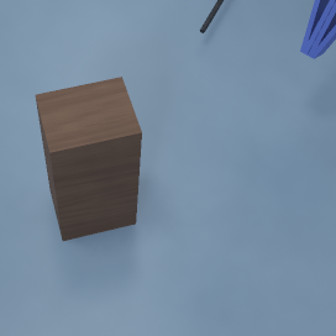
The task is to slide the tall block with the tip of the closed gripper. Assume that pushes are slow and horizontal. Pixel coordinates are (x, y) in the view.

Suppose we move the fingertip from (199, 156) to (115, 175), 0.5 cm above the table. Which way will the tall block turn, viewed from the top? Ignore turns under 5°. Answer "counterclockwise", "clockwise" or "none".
counterclockwise
